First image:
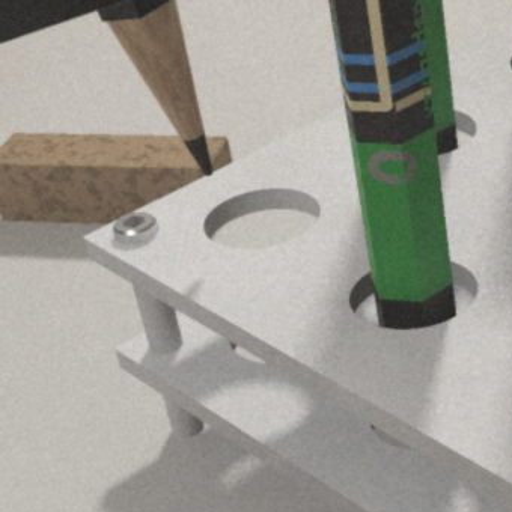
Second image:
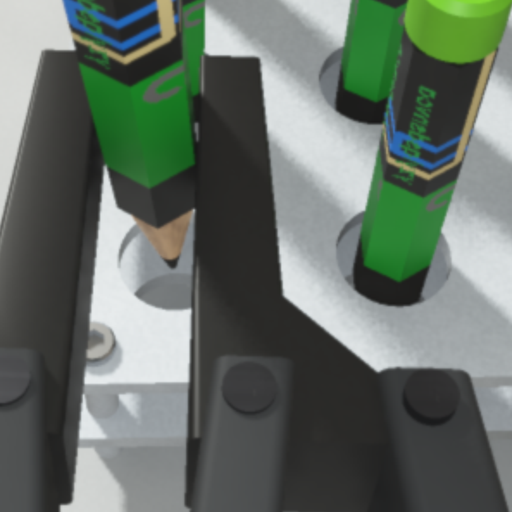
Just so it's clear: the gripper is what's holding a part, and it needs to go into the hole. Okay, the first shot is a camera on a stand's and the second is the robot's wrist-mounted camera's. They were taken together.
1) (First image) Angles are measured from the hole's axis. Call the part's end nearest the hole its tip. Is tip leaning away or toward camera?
away
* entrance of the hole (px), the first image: [262, 217]
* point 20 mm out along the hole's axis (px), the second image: [173, 182]
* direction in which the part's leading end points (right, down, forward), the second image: [0.04, 0.46, 0.89]

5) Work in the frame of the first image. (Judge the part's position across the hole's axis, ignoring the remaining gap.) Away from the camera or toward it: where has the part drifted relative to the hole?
Toward it

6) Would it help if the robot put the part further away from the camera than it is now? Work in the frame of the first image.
Yes
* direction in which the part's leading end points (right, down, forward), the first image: [0.22, 0.74, 0.63]

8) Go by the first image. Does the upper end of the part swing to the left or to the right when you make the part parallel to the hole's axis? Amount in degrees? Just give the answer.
right, 9°
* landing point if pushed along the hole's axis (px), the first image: [223, 236]
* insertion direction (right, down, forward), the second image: [-0.01, 0.58, 0.81]
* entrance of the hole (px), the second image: [175, 258]
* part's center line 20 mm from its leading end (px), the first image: [155, 43]
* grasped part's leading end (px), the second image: [172, 265]

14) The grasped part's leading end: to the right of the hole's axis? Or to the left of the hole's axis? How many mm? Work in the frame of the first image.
left, 5.8 mm

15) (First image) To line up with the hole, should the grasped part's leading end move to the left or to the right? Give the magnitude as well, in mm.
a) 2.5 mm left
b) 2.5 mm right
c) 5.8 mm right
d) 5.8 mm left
c
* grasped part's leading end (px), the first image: [209, 174]
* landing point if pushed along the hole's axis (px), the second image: [173, 299]
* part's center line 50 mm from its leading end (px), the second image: [140, 84]
